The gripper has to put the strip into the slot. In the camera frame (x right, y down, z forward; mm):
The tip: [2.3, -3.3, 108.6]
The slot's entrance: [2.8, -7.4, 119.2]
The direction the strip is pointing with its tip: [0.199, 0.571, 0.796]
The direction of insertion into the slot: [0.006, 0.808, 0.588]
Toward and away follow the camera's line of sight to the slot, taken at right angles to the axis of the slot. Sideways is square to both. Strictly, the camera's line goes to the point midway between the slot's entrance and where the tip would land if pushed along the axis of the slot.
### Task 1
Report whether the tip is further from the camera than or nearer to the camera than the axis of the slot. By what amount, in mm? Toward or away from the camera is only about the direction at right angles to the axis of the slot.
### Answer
Nearer, 11.0 mm
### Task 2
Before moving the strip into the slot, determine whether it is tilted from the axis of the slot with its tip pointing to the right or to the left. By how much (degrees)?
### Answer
Right, 11°
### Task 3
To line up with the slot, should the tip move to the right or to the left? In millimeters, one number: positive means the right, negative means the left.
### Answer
0.2
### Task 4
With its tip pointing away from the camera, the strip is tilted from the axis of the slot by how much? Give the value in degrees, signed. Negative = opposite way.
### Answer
19
